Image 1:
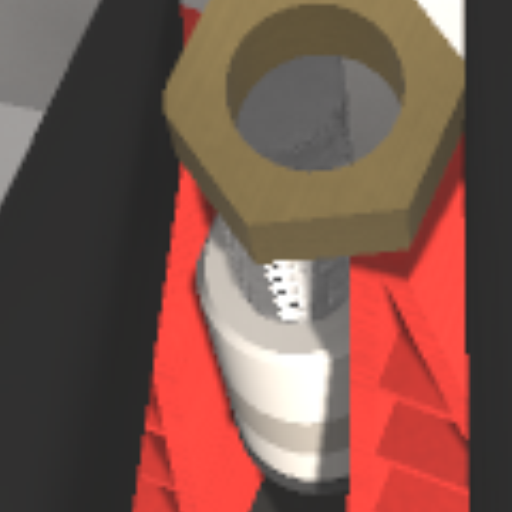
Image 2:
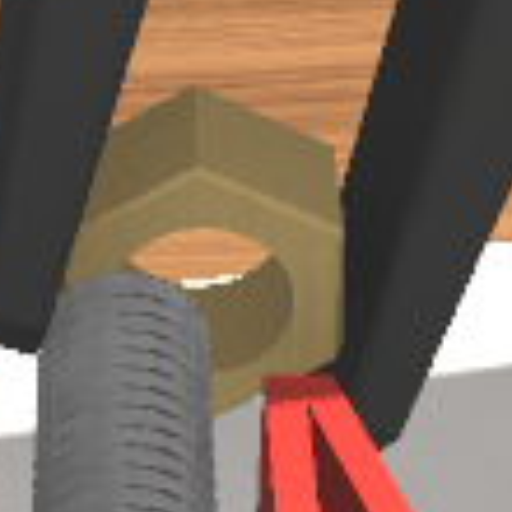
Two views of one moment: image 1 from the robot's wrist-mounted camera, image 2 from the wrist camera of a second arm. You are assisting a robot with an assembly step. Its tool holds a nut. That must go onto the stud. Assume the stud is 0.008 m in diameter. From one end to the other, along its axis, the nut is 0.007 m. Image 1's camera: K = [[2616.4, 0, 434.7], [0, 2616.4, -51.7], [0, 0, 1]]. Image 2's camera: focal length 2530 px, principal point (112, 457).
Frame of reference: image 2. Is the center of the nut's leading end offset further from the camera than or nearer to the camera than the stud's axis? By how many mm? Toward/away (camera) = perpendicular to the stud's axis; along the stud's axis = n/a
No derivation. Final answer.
Nearer, 2 mm
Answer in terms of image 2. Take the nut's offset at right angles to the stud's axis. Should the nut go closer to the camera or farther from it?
Farther
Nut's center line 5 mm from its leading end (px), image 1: (316, 99)
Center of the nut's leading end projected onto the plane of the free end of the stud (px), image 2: (202, 305)
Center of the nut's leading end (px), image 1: (320, 134)
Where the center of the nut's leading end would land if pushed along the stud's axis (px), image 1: (320, 135)
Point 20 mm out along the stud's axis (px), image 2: (122, 96)
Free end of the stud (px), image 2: (123, 336)
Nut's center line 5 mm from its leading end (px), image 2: (199, 238)
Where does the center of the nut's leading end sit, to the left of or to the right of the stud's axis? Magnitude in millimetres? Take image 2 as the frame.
Right, 4 mm
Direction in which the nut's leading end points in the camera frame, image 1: [0.00, 0.39, 0.92]
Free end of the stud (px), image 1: (267, 79)
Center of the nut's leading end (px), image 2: (202, 303)
